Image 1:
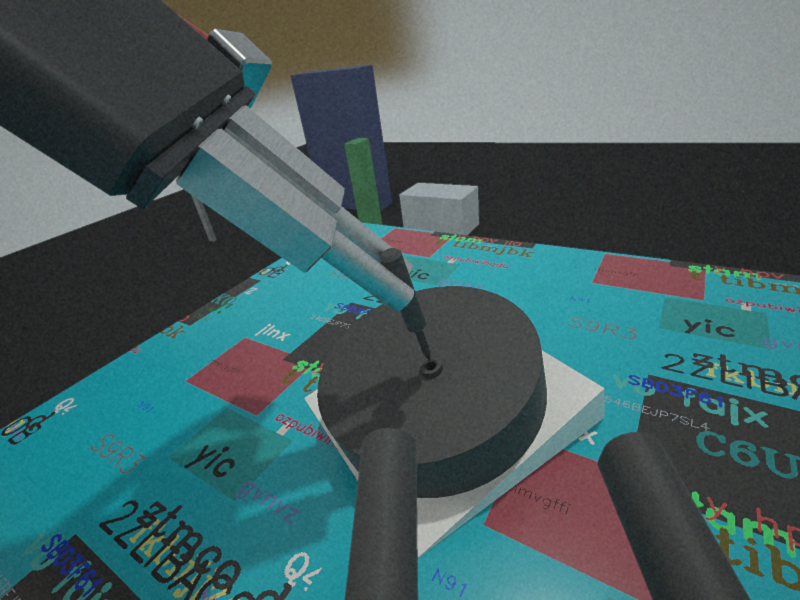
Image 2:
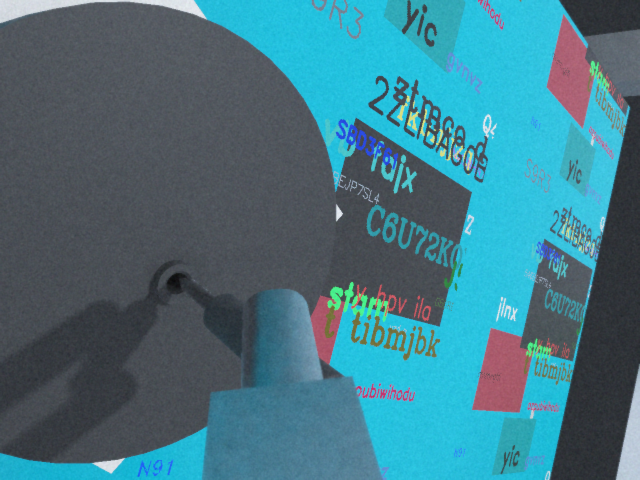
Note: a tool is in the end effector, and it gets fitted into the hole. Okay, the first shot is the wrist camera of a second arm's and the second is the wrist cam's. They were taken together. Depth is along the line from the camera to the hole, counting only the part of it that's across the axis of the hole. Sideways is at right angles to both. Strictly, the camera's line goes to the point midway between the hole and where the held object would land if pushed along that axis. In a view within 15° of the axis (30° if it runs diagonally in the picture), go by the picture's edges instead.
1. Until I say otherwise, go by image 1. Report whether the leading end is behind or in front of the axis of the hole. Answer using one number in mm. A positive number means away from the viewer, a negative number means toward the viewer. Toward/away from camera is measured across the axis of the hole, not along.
2.4
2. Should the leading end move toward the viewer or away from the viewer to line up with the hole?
toward
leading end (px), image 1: (429, 360)
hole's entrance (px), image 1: (430, 364)
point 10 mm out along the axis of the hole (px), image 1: (425, 353)
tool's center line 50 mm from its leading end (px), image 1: (406, 298)
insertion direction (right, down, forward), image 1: [0.29, 0.75, 0.60]
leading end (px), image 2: (179, 278)
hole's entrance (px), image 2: (178, 284)
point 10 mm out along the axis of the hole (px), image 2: (191, 295)
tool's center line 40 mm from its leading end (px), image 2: (240, 328)
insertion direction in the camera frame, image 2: [-0.59, -0.27, 0.76]
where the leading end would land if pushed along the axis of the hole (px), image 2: (178, 277)
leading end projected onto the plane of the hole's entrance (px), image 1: (430, 361)
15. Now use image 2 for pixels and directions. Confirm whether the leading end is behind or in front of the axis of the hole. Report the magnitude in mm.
in front, 1.9 mm
